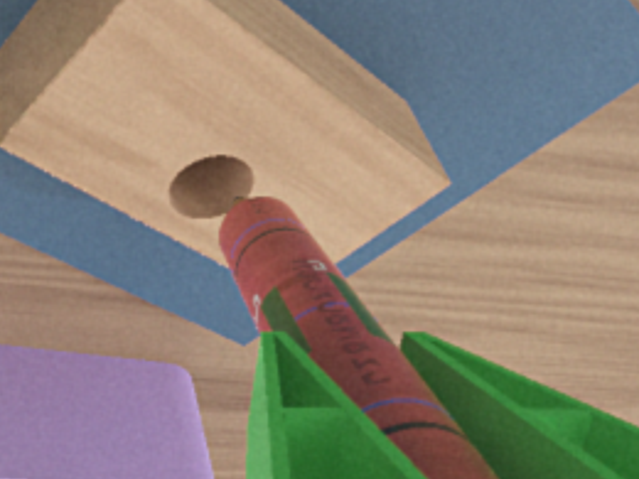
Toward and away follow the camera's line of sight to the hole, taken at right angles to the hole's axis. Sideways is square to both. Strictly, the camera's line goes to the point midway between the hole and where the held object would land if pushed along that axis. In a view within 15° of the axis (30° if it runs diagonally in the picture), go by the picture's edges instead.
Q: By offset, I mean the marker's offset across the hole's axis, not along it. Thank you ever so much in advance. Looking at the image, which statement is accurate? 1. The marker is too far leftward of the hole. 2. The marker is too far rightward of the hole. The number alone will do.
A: 2
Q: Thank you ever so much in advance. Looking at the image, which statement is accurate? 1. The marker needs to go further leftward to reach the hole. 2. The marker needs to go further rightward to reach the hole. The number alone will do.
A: 1
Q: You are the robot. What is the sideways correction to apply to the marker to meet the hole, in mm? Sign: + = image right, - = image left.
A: -5 mm
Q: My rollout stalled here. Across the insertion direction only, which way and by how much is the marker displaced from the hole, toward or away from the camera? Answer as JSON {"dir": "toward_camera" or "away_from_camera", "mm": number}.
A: {"dir": "toward_camera", "mm": 2}
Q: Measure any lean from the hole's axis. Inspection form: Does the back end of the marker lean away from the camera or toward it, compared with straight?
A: The back end leans 26° toward the camera.
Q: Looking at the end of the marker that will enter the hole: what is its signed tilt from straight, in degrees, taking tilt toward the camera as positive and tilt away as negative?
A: -26°
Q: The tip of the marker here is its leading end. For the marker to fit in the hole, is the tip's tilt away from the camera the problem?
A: Yes
